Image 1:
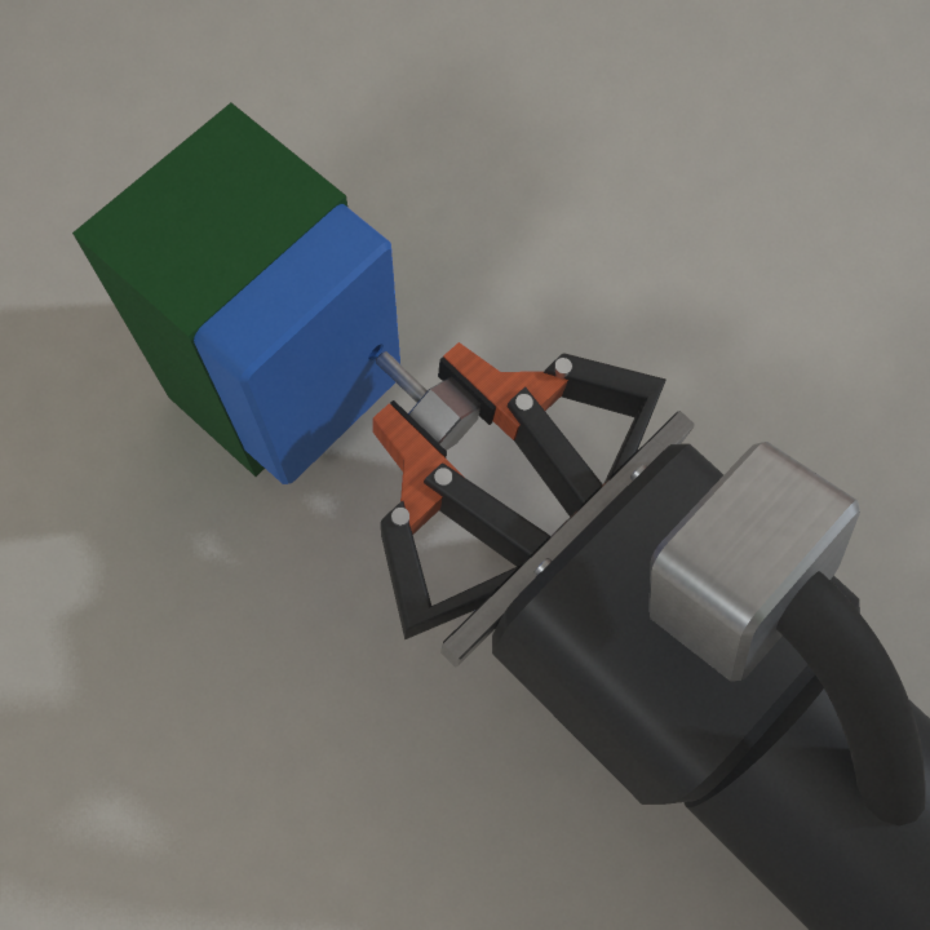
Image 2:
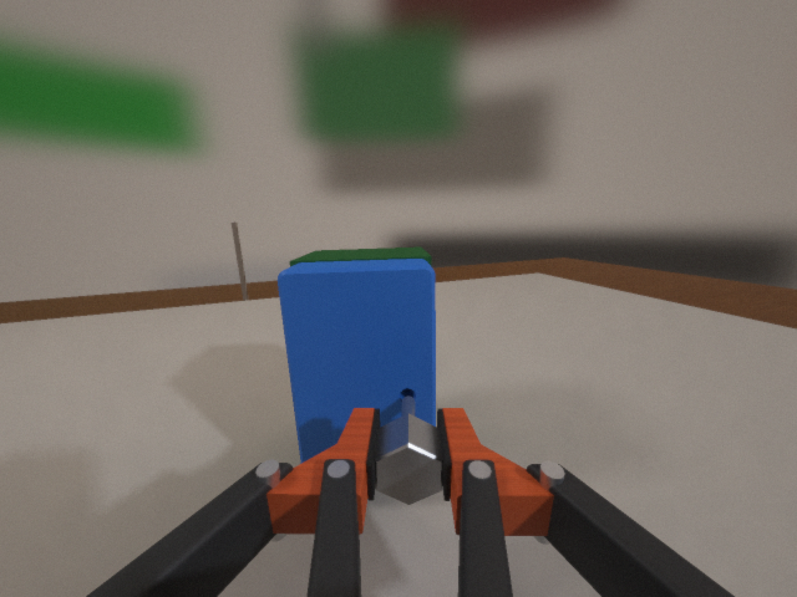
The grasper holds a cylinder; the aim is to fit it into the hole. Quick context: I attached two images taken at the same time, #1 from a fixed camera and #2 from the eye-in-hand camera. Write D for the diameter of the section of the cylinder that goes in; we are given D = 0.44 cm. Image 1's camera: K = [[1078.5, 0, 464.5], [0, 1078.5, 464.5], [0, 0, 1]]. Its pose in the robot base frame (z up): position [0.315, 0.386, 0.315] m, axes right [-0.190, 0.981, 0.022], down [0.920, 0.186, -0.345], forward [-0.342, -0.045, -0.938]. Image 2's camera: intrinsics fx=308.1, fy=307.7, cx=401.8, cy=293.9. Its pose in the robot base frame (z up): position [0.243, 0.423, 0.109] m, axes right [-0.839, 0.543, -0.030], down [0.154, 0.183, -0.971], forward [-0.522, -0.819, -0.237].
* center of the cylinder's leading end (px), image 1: (380, 356)
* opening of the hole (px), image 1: (375, 352)
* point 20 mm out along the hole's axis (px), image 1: (429, 398)
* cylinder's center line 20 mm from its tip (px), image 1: (432, 406)
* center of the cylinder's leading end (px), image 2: (408, 401)
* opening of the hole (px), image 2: (407, 396)
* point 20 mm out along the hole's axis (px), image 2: (410, 435)
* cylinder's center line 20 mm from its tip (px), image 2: (408, 445)
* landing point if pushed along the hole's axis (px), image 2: (408, 398)
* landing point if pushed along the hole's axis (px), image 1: (376, 353)
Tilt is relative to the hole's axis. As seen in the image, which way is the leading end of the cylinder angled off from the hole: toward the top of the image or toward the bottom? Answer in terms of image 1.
top
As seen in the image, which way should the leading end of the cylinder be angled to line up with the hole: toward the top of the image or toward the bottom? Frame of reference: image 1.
bottom
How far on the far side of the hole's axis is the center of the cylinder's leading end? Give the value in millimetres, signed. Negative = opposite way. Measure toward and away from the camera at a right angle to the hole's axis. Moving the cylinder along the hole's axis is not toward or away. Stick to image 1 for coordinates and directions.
1.1
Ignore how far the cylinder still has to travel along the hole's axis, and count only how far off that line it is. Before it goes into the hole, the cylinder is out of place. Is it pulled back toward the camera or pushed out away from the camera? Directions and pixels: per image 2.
Pushed out
